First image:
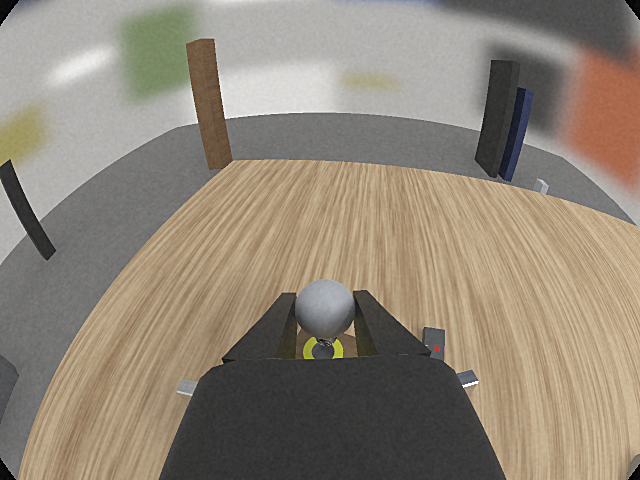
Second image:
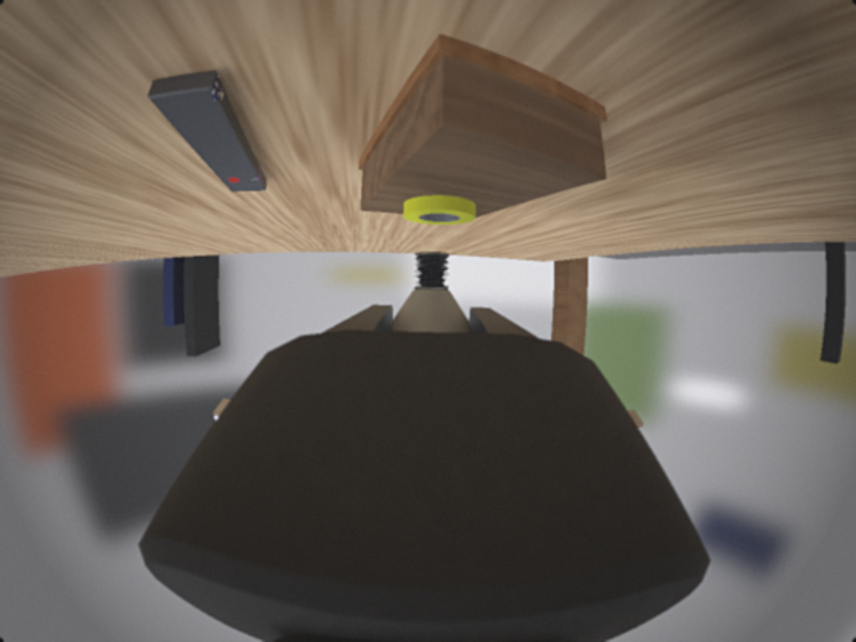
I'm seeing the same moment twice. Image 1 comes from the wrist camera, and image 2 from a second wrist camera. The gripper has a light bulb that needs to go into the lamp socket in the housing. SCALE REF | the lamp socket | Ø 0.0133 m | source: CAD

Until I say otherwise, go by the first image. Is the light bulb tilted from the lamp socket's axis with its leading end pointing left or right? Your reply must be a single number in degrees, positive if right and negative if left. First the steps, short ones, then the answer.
Leading end at [326, 336]
30 mm back along its center line: [324, 306]
If it were straight, that would be at [325, 306]
The difference has a component of 0.2 px left
At about 2.26 px/mm, that's 0.2 / 2.26 = 0.1 mm
Its tail end leans asin(0.1 / 30) = 0° that way
Answer: 0
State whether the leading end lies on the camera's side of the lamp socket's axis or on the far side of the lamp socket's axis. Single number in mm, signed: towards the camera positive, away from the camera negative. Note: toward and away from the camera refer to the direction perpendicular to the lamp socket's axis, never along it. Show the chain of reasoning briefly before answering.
The first image: leading end at [326, 336], lamp socket at [323, 351]
The second image: leading end at [432, 253], lamp socket at [439, 217]
Let g be the gap along the axis, d the offset away from the first image's camera, and s the offset to the right in the first image
s ≈ 2.1 mm
In the first image it looks 8.0 mm out along the axis: 0.4 g + 0.92 d - 0.02 s = 8.0
In the second image it looks 11.7 mm out along the axis: 0.98 g + 0.21 d = 11.7
Solving: g = 11.1 mm, d = 3.9 mm
Answer: -3.9
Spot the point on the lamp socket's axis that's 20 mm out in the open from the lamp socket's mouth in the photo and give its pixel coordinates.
[322, 336]
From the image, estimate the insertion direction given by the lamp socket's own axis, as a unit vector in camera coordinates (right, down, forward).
[0.03, 0.76, 0.65]
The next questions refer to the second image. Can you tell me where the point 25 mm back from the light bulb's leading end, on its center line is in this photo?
[430, 328]
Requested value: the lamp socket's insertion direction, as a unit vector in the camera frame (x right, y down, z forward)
[0.02, -1.00, -0.10]
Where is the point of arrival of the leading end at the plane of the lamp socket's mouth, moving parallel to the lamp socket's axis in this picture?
[432, 220]
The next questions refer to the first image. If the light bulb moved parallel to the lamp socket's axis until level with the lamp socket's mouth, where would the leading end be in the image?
[326, 345]
